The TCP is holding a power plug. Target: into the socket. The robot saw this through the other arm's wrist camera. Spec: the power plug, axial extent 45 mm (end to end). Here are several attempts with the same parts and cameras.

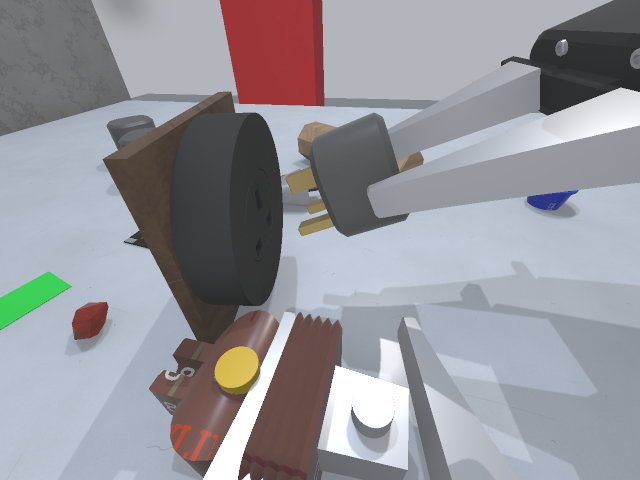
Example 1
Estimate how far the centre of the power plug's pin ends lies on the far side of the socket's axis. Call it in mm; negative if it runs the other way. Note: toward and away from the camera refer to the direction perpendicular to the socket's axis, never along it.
+3.4
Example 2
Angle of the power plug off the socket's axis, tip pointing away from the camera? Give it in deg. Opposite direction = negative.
+12

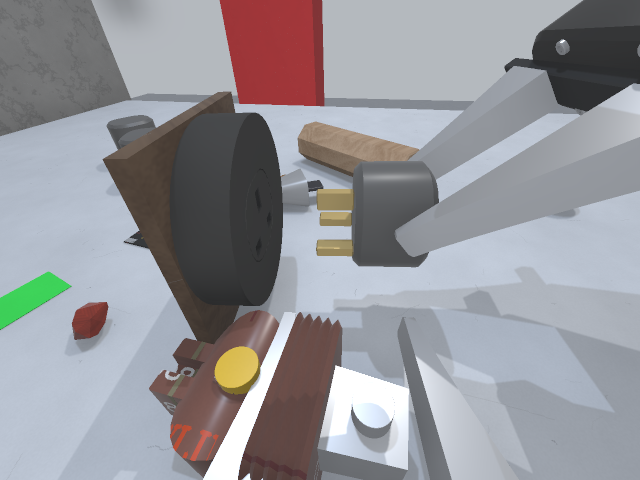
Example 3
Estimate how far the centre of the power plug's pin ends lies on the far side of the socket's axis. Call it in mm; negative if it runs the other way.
-0.1
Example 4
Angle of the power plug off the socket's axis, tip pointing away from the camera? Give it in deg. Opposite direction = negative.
0

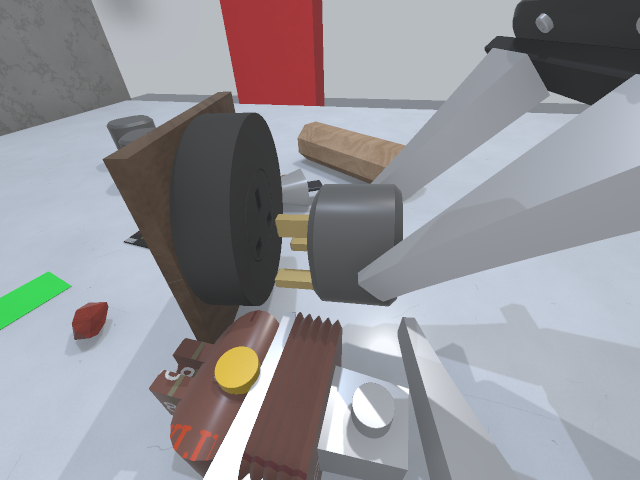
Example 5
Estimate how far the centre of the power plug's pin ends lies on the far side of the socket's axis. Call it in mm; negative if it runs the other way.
-12.6
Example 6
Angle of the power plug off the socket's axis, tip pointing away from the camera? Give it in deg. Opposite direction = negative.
+8

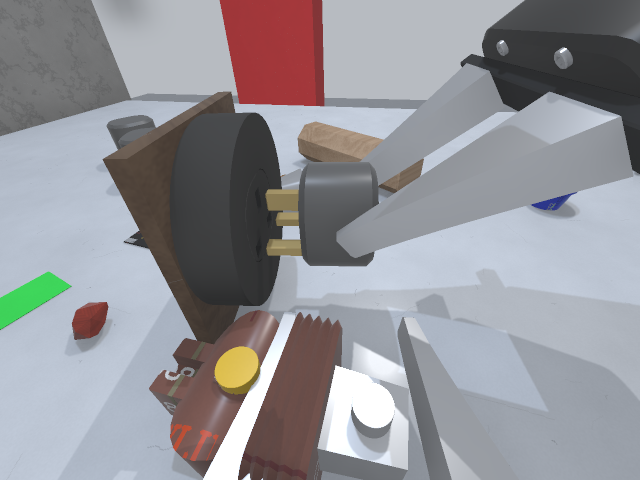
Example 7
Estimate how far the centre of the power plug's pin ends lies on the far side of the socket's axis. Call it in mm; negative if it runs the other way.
0.0
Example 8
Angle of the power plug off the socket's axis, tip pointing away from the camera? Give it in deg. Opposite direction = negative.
0

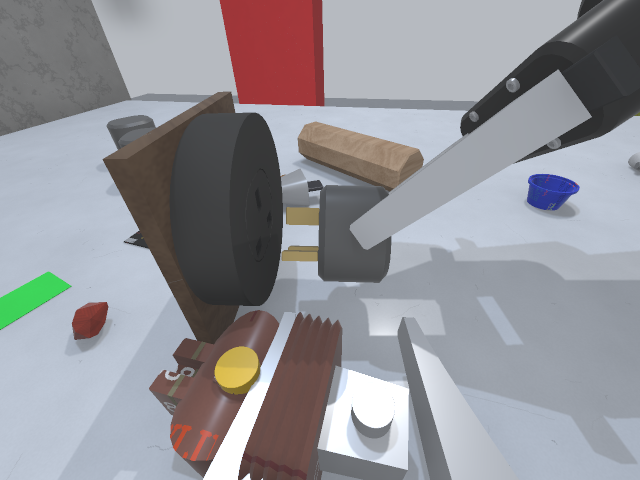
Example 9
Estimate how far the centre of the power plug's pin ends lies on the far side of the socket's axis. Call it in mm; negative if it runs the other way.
+6.4
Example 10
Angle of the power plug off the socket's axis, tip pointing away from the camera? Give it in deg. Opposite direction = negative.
-3

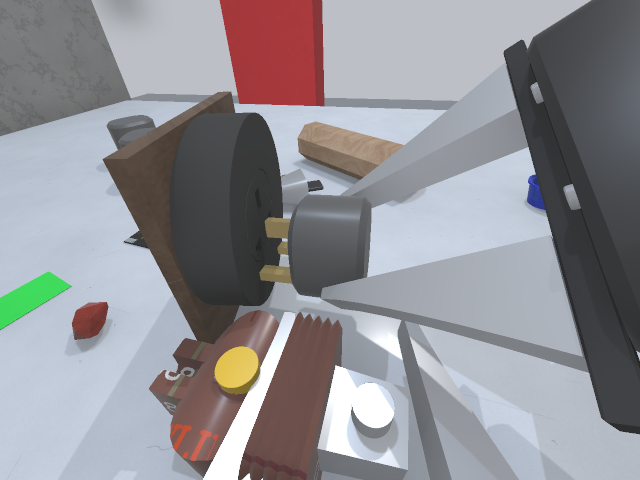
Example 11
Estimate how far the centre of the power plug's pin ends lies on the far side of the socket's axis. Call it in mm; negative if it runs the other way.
+4.5
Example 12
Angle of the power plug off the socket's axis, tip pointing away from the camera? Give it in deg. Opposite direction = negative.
+9

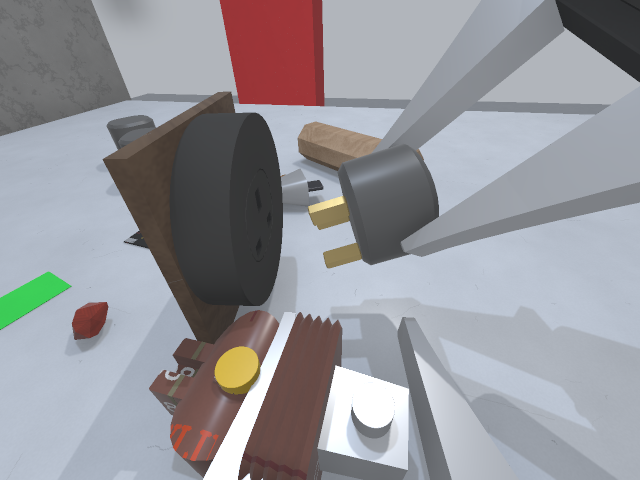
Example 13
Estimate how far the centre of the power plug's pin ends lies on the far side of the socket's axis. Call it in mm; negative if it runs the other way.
-4.8

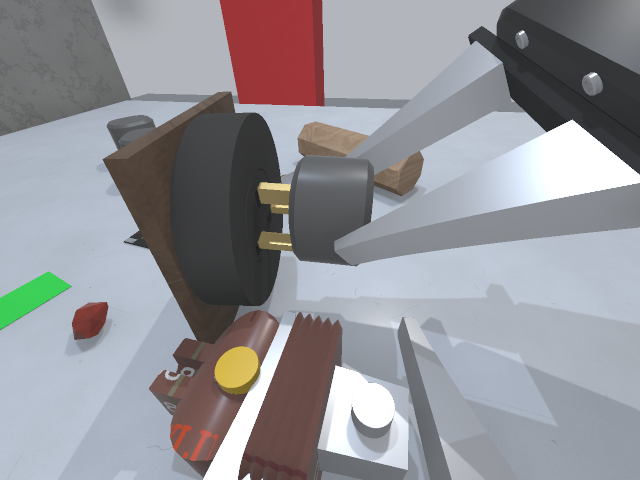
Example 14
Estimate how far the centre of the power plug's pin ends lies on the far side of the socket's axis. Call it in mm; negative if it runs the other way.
-3.1
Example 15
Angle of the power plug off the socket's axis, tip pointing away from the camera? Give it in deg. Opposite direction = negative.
+2
